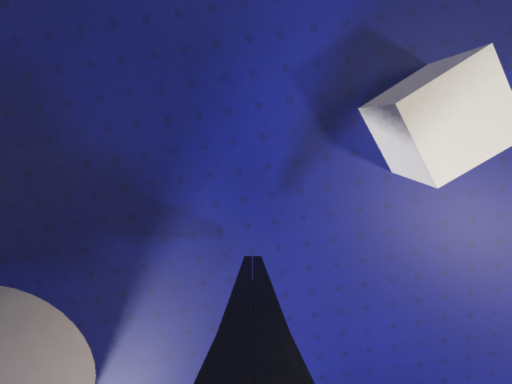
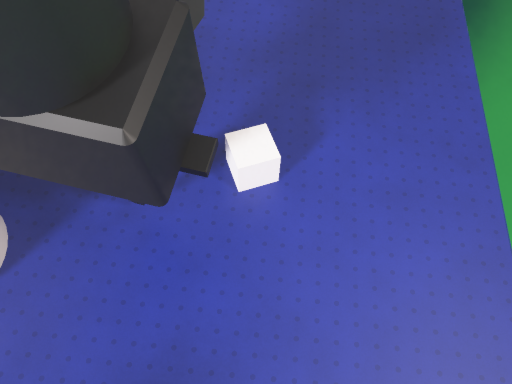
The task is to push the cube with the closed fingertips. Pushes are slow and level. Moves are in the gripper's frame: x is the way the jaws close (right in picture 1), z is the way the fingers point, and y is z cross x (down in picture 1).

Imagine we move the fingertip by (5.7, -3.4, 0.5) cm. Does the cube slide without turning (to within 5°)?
No

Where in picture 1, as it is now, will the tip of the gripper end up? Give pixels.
(434, 161)

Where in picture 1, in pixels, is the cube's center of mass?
(432, 120)
